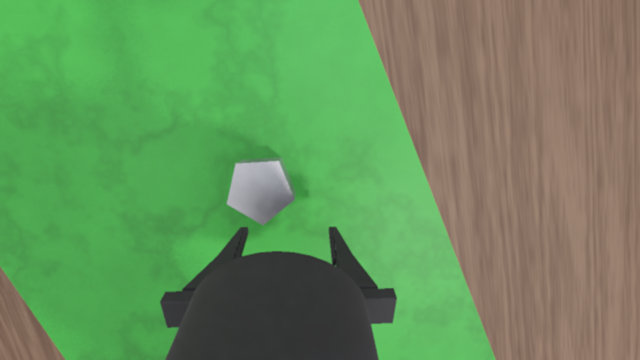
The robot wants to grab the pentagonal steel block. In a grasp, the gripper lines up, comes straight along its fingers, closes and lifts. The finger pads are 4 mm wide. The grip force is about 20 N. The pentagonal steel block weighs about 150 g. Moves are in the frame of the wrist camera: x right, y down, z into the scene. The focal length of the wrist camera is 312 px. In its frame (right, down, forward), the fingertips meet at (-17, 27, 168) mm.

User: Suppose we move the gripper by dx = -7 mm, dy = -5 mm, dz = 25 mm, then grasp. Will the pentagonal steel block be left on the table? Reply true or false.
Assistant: true

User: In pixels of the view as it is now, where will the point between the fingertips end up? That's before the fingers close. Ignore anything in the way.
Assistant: (281, 214)
